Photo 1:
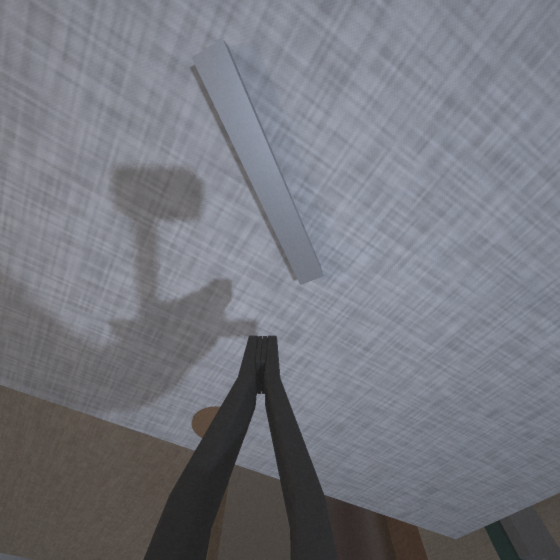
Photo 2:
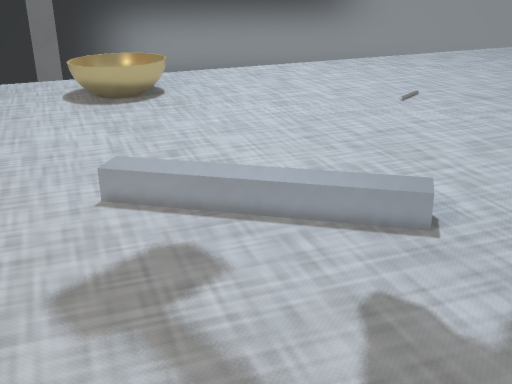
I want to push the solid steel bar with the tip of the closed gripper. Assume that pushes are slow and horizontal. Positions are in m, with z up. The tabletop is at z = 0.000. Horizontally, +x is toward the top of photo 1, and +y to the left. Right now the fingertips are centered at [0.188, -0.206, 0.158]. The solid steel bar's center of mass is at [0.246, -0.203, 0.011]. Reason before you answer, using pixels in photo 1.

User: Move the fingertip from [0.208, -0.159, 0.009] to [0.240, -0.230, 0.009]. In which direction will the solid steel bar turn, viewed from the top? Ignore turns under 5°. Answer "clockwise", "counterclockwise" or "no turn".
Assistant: Center of mass: [269, 183]
Path: [223, 223] to [299, 189]
Looking along the push, its line passes 0.016 m right of the center of mass.
Pushing on the right turns it counterclockwise.
Answer: counterclockwise
